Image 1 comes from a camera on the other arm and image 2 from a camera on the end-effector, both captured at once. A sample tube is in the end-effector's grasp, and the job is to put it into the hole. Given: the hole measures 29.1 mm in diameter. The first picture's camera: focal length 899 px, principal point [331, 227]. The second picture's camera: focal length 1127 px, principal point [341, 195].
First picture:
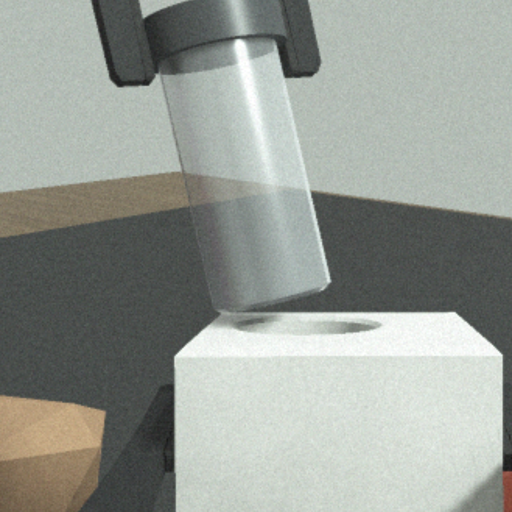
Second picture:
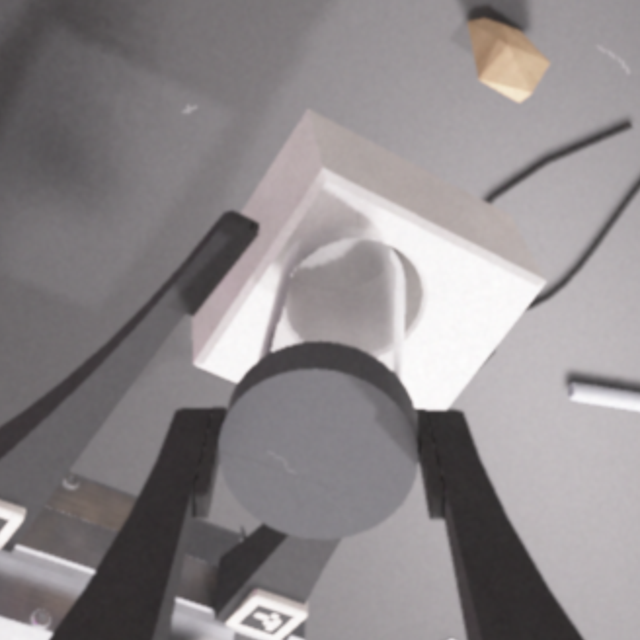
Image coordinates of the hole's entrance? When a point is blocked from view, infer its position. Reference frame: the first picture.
[306, 324]
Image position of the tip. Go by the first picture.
[273, 299]
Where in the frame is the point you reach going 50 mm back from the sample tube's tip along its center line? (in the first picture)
[219, 65]
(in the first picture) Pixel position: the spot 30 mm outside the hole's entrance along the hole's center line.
[306, 177]
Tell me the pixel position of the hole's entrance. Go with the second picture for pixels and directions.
[355, 301]
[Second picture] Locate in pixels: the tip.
[342, 281]
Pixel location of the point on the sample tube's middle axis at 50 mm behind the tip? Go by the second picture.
[323, 417]
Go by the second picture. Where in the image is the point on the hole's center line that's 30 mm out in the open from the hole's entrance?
[377, 391]
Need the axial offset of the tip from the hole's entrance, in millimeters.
4.6 mm
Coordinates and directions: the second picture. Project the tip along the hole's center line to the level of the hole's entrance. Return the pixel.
[339, 269]
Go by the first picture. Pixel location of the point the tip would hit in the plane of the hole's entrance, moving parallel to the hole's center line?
[273, 321]
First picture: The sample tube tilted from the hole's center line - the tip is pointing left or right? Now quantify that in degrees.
right, 13°
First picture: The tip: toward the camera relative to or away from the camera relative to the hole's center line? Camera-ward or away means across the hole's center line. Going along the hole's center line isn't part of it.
away
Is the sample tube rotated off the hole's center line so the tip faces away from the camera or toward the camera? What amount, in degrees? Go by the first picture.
toward, 1°
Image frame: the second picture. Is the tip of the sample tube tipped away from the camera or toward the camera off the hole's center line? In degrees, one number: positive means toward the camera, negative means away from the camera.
-9
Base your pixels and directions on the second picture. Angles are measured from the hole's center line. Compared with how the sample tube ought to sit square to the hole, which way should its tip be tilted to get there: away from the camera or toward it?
Toward it
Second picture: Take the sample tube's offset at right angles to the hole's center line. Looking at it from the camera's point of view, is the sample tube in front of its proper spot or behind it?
front
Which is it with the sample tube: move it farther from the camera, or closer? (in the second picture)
Move it farther from the camera, 8.7 mm.
